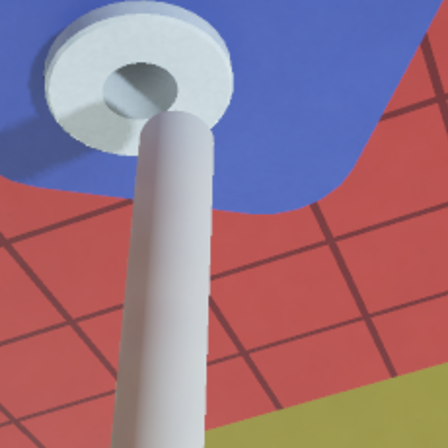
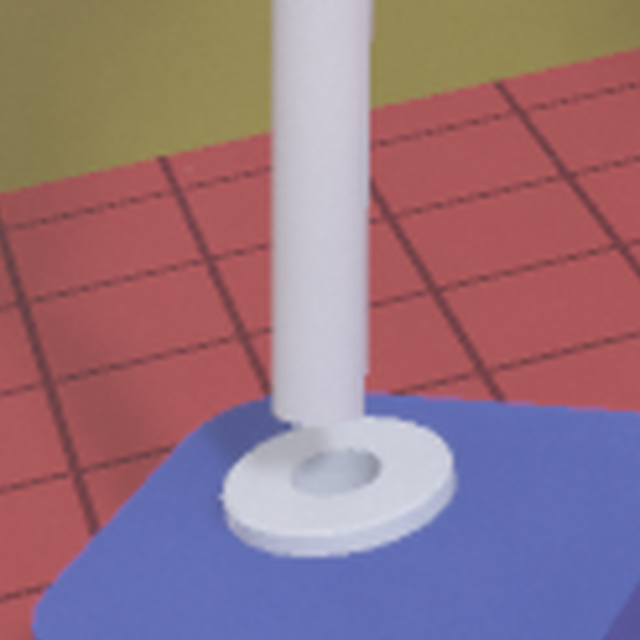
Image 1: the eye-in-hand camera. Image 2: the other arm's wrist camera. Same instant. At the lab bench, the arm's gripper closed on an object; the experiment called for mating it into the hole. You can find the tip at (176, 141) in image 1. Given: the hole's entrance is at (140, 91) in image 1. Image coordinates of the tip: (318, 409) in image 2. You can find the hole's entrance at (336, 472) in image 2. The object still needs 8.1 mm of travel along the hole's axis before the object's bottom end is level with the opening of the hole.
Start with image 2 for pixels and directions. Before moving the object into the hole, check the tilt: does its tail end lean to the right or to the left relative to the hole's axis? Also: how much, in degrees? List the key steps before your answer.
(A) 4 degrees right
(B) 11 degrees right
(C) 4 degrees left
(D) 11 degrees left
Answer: Tip at (318, 409)
30 mm back along its center line: (321, 62)
If it were straight, that would be at (252, 77)
The difference has a component of 70.5 px to the right
At about 12.5 px/mm, that's 70.5 / 12.5 = 5.6 mm
Its tail end leans asin(5.6 / 30) = 11° that way, so its tip points to the left
Final answer: B
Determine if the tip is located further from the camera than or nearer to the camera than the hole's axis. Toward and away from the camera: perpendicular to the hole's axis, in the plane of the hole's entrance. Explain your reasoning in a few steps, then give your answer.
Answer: Image 2: tip at (318, 409), hole at (336, 472)
Image 1: tip at (176, 141), hole at (140, 91)
Let g be the gap along the axis, d the offset away from image 2's camera, and s the offset to the right in image 2
s ≈ -0.4 mm
In image 2 it looks 5.5 mm out along the axis: 0.88 g + 0.48 d = 5.5
In image 1 it looks 3.3 mm across the axis (right is positive): -0.98 d - 0.21 s = 3.3
Solving: g = 8.0 mm, d = -3.3 mm
Final answer: nearer
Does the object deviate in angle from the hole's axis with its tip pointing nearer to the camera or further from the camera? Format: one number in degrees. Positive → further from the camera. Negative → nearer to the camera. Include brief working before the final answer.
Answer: If it were straight, the object would be seen about 63° from end-on
It's seen about 68° from end-on
Its tail end leans 68 - 63 = 5° further from the camera, so its tip points nearer to the camera
Final answer: -5
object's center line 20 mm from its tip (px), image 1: (168, 269)
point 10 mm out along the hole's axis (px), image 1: (147, 160)
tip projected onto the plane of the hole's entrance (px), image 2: (335, 490)
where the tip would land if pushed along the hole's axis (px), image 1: (170, 87)
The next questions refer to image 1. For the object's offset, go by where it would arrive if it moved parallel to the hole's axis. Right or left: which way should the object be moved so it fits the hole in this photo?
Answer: left
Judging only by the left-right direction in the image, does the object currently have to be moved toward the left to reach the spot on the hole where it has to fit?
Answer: Yes
